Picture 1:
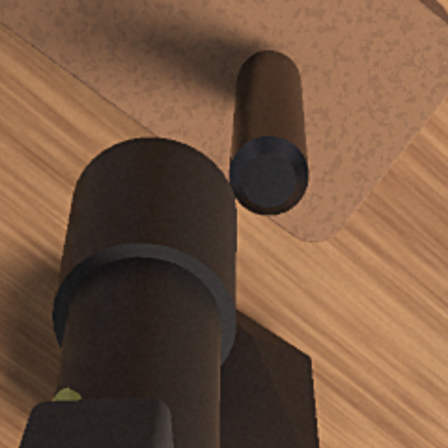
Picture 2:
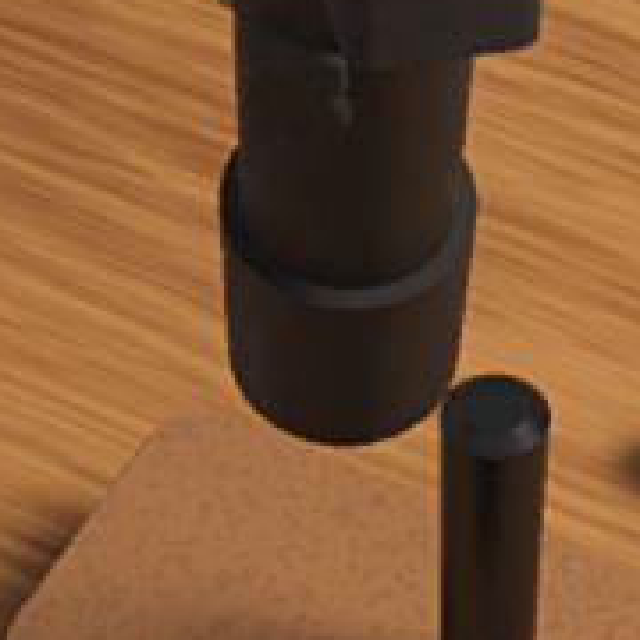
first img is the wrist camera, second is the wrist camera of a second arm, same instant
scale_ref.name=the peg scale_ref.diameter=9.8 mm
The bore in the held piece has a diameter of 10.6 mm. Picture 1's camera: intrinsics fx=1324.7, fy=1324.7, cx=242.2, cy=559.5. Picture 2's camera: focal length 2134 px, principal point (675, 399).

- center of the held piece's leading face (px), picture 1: (154, 212)
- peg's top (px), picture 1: (268, 180)
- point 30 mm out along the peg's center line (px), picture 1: (268, 271)
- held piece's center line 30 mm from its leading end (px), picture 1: (140, 371)
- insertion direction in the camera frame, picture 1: [0.02, -0.55, 0.84]
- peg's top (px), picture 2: (495, 402)
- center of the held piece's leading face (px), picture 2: (344, 347)
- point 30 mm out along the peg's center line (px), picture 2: (504, 154)
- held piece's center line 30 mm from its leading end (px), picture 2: (352, 135)
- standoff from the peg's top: 10.6 mm
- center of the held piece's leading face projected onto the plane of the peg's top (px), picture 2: (348, 428)
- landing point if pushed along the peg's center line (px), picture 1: (160, 184)
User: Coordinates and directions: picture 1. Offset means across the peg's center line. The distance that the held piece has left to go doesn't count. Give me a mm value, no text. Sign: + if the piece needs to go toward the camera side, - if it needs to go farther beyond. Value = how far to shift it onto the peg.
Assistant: 2.1
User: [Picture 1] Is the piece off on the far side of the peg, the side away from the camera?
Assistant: Yes
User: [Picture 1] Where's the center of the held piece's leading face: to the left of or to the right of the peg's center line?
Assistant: left
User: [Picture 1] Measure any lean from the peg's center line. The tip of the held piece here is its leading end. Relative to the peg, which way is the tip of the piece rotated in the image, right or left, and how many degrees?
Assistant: Left, 2.4 degrees
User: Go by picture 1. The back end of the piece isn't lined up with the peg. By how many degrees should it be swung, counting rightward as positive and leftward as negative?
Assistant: -2.4°
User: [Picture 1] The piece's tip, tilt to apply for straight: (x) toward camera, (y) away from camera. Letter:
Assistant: y
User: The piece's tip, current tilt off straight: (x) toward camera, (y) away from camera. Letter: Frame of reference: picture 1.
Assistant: x
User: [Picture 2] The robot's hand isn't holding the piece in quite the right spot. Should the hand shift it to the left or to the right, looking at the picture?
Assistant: It should shift it to the right.
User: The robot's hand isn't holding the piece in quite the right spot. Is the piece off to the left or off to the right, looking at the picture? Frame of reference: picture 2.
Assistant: It's off to the left.
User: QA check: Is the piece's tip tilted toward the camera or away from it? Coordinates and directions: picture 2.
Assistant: The tip is tilted 11.3° away from the camera.
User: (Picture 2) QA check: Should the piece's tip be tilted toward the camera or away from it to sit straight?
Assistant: The tip should be tilted 11.3° toward the camera.
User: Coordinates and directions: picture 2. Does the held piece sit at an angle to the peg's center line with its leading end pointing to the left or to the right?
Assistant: left
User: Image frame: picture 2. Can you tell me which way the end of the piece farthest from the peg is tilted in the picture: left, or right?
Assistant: Right
